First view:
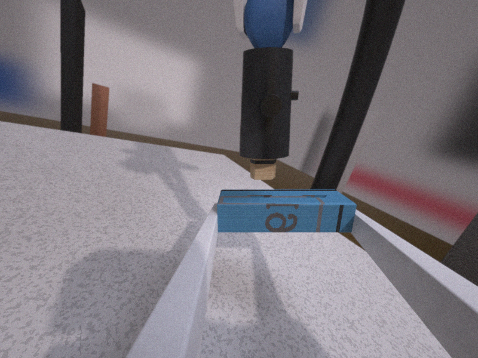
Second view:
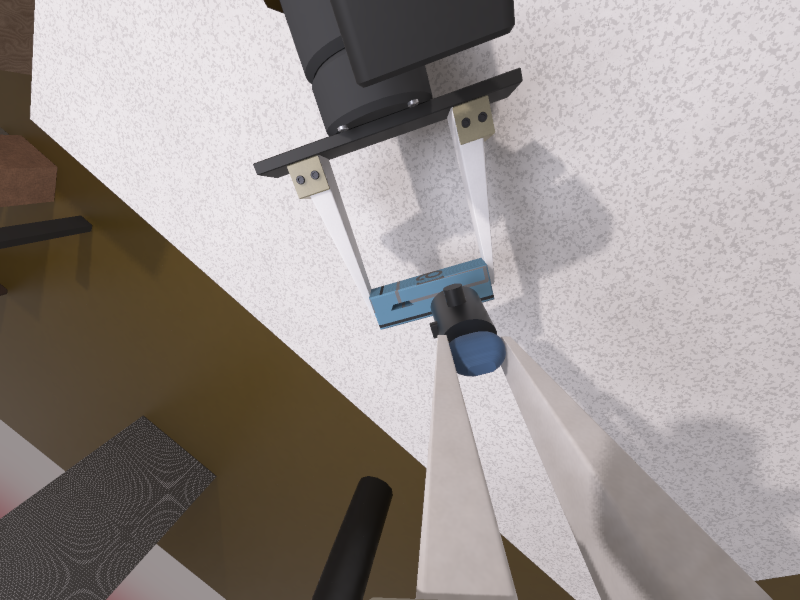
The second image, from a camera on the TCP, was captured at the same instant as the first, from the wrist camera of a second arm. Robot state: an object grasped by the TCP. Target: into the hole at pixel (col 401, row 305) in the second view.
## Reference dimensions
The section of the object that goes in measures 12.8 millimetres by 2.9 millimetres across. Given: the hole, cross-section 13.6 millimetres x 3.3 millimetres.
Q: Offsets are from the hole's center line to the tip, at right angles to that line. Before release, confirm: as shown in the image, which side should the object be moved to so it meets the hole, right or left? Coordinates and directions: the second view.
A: Left
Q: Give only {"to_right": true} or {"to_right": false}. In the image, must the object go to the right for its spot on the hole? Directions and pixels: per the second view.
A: {"to_right": false}
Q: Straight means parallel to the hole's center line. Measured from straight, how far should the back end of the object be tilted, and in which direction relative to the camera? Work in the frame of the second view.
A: 5°, away from the camera
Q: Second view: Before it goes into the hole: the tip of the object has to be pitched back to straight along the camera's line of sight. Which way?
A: Toward the lens
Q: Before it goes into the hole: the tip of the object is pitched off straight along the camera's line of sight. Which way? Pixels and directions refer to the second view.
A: Away from the lens
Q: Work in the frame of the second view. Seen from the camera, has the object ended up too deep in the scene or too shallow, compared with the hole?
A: Too shallow
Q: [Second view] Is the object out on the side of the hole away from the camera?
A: No
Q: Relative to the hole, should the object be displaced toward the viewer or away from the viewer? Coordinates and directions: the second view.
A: Away from the viewer
